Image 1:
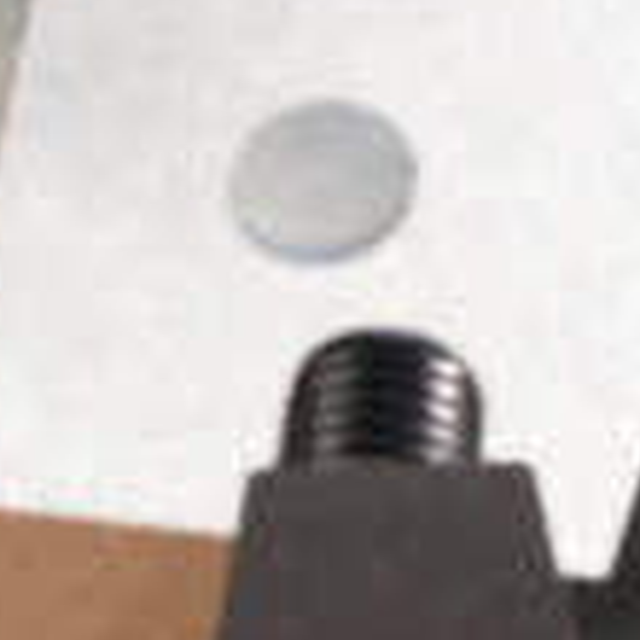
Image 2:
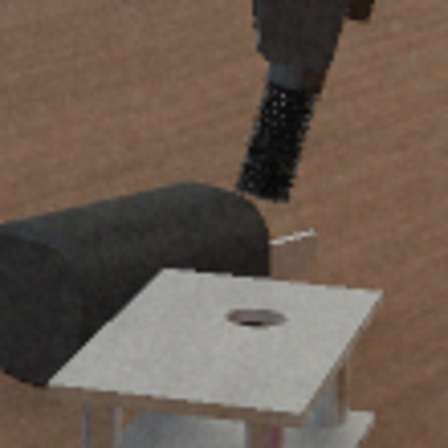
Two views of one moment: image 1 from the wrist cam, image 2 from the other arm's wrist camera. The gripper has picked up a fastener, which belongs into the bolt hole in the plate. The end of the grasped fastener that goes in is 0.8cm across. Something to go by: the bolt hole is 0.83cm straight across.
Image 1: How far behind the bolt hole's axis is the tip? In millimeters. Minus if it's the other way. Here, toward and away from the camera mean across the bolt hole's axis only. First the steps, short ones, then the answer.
Image 1: tip at [386, 400], bolt hole at [322, 185]
Image 2: tip at [261, 195], bolt hole at [256, 317]
Let g be the gap along the axis, d the offset away from image 1's camera, and s the offset to the right in image 1
s ≈ 0.1 mm
In image 1 it looks 8.7 mm out along the axis: 0.52 g + 0.86 d = 8.7
In image 2 it looks 16.1 mm out along the axis: 0.95 g + 0.29 d - 0.08 s = 16.1
Solving: g = 17.0 mm, d = -0.2 mm
Final answer: -0.2

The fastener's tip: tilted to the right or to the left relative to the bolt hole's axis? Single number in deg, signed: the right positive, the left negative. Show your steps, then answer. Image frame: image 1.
Tip at [386, 400]
10 mm back along its center line: [364, 569]
If it were straight, that would be at [429, 548]
The difference has a component of 68.5 px to the left
At about 27.3 px/mm, that's 68.5 / 27.3 = 2.5 mm
Its tail end leans asin(2.5 / 10) = 14° that way, so its tip points to the right
Final answer: 14
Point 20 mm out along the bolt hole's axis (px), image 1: [397, 445]
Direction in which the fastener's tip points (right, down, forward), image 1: [0.07, -0.58, 0.81]
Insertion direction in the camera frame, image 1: [-0.17, -0.50, 0.85]
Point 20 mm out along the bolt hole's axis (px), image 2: [262, 172]
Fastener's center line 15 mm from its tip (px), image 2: [292, 86]
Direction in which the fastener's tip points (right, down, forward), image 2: [-0.28, 0.94, 0.17]
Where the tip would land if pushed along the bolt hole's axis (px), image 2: [255, 317]
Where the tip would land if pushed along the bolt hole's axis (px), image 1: [323, 183]
